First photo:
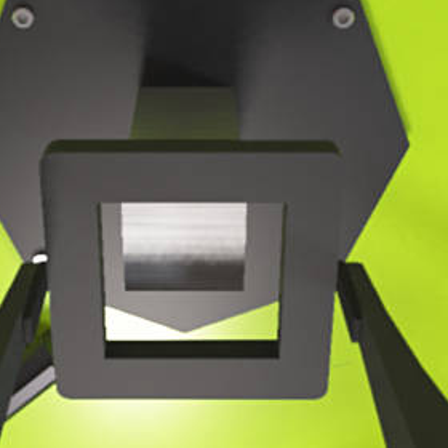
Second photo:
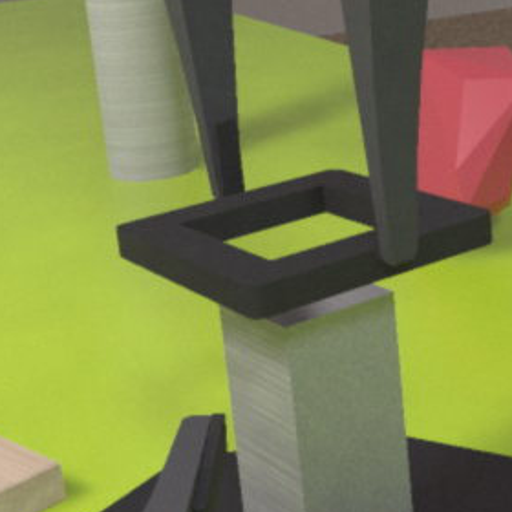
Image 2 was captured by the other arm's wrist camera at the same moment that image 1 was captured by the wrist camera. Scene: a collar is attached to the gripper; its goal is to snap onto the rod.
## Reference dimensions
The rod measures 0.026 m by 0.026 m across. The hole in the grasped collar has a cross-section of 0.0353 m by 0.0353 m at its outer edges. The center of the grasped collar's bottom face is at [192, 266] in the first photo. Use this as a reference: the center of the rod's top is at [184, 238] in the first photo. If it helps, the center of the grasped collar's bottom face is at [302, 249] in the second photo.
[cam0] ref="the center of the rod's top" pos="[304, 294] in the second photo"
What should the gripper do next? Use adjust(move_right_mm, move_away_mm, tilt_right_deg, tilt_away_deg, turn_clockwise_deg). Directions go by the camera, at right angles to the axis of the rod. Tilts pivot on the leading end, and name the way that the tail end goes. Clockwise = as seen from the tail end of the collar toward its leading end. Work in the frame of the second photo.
adjust(-0.5, 1.7, 0, 0, 0)
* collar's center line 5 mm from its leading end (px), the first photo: [191, 280]
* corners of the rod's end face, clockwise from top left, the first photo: [120, 183], [246, 183], [243, 290], [124, 290]
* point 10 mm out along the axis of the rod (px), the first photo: [183, 264]
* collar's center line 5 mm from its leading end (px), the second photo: [299, 225]
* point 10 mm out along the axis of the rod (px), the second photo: [299, 247]
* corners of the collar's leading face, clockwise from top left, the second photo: [115, 255], [337, 194], [498, 242], [255, 322]
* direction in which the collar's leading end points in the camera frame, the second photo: [0.08, 0.96, 0.25]
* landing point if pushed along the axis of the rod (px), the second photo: [307, 296]
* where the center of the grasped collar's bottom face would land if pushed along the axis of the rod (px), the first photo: [192, 240]
